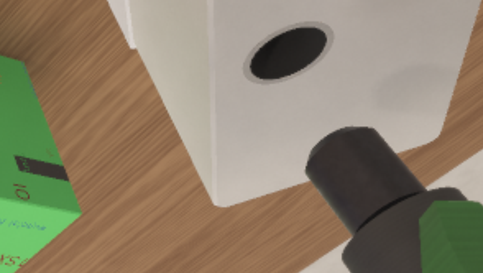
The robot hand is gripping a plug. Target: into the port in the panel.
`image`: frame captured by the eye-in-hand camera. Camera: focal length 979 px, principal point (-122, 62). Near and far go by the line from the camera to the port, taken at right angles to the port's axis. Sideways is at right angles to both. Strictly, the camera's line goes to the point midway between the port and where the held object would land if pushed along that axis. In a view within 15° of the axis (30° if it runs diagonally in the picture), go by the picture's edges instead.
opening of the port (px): (288, 53)
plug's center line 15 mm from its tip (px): (406, 234)
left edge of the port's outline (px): (251, 73)
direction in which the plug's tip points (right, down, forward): [-0.31, -0.70, 0.64]
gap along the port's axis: 14.8 mm
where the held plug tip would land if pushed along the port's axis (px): (284, 63)
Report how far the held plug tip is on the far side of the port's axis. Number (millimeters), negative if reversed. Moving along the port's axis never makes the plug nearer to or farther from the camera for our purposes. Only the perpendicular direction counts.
+1.9
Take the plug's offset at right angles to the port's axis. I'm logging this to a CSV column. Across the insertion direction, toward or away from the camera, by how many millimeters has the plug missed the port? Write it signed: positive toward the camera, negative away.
-1.9
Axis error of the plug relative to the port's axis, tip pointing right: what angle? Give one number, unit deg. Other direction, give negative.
-6.6
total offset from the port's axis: 2.2 mm
